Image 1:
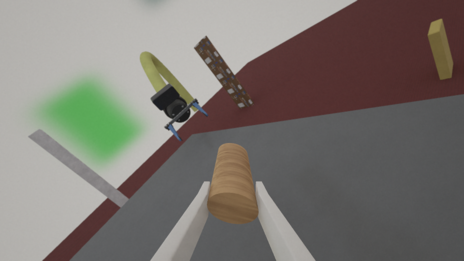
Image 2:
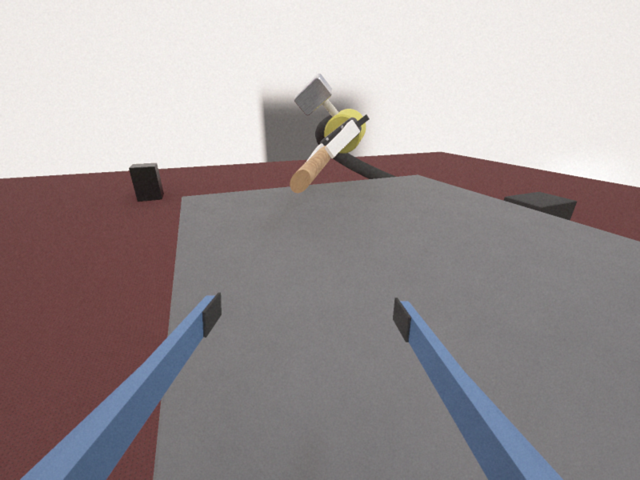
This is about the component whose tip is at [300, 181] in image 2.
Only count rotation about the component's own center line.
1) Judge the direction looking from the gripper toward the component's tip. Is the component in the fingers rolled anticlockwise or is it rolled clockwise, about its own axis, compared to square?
clockwise

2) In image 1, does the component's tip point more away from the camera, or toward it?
away

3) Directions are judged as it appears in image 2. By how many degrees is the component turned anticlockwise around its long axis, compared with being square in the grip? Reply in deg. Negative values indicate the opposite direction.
16

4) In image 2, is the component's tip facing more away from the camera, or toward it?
toward
